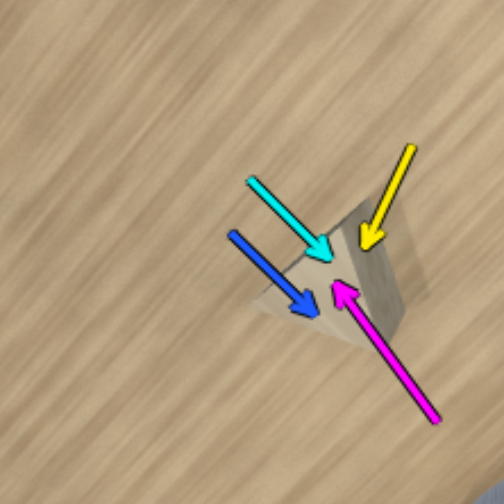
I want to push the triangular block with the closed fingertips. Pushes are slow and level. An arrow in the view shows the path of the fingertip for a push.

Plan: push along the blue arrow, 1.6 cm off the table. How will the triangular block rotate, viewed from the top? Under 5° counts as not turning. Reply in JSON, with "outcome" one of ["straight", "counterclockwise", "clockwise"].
{"outcome": "counterclockwise"}
